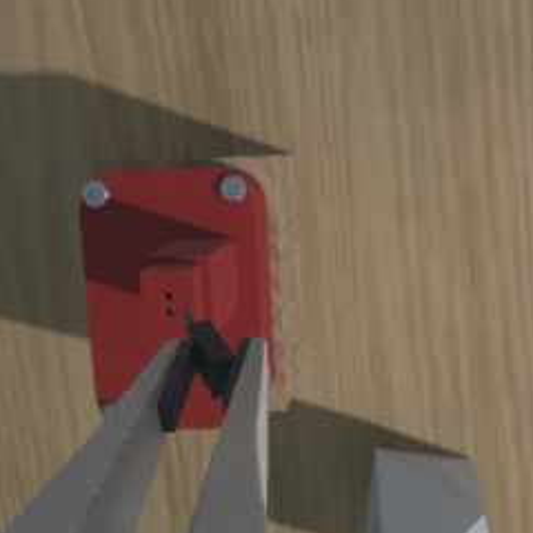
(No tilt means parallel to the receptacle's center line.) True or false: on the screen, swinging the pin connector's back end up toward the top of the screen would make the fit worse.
False

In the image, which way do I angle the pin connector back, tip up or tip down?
Tip down

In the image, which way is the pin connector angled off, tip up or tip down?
Tip up

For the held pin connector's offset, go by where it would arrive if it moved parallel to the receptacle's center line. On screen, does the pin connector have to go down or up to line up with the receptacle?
Up

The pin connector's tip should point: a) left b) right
b

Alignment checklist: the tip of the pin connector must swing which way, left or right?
right

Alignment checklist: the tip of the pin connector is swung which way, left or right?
left

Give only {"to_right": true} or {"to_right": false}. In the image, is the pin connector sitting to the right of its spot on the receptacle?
{"to_right": true}

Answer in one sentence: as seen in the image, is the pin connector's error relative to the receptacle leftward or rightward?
Its error is rightward.
